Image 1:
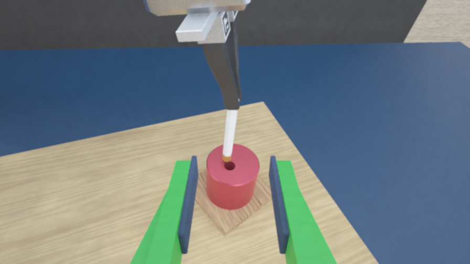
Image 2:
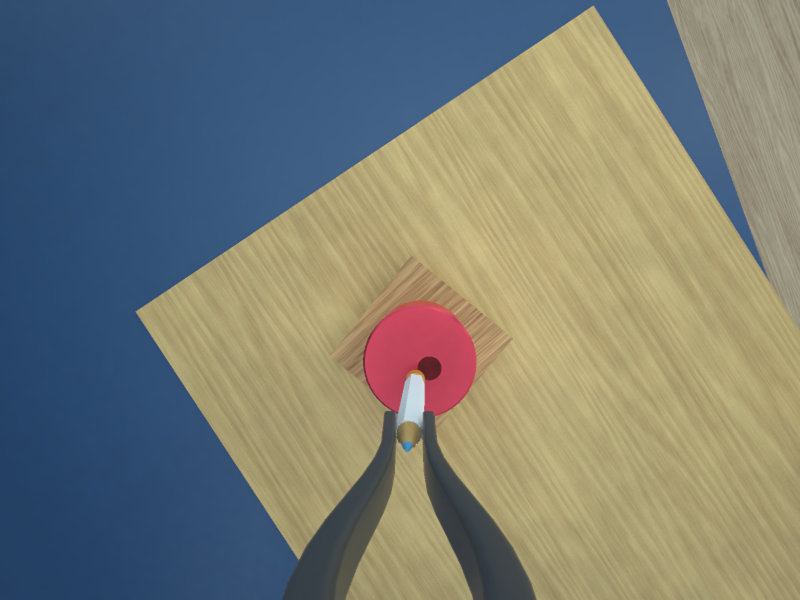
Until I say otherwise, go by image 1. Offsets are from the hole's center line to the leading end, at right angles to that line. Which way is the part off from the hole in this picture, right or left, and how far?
Left, 4.0 mm
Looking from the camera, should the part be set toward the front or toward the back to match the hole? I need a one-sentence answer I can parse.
It should be set toward the front.
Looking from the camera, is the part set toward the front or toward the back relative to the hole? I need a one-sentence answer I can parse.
It is set toward the back.
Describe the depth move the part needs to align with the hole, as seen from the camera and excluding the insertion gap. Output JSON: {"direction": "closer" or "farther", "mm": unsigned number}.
{"direction": "closer", "mm": 7.3}
